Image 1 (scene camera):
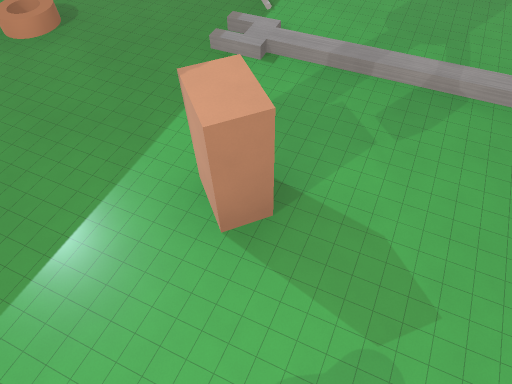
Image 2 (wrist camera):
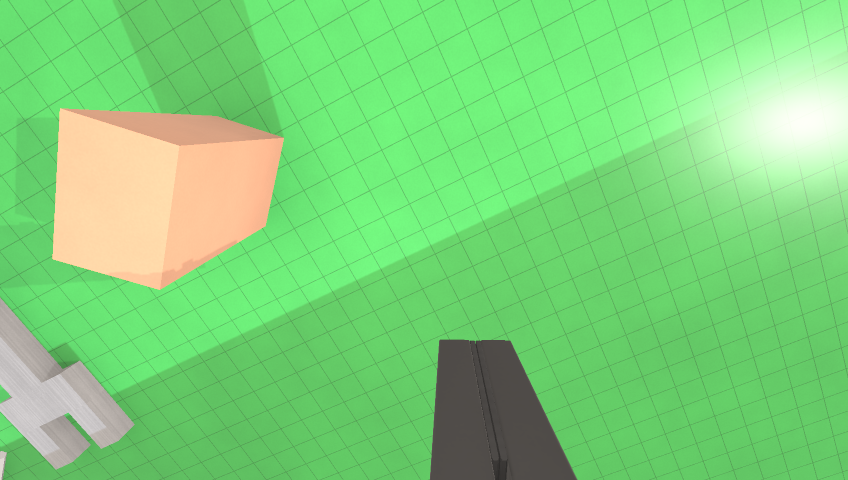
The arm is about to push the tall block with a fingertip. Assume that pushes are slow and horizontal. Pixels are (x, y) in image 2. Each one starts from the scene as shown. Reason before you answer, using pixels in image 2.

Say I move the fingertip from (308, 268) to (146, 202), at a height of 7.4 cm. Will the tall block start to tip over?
Center of mass: (193, 185)
The push is 7.4 cm up, and the edge of the base is 1.7 cm past the center of mass.
Tipping takes table friction over about 0.2, and most tables have more.
Answer: Yes

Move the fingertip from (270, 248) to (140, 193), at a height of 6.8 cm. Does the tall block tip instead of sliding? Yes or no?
Center of mass: (193, 185)
The push is 6.8 cm up, and the edge of the base is 1.7 cm past the center of mass.
Tipping takes table friction over about 0.2, and most tables have more.
Answer: Yes

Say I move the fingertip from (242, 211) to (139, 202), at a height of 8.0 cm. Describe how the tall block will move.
Center of mass: (193, 185)
The push is 8.0 cm up, and the edge of the base is 1.8 cm past the center of mass.
Tipping takes table friction over about 0.2, and most tables have more.
Answer: It starts to tip over.
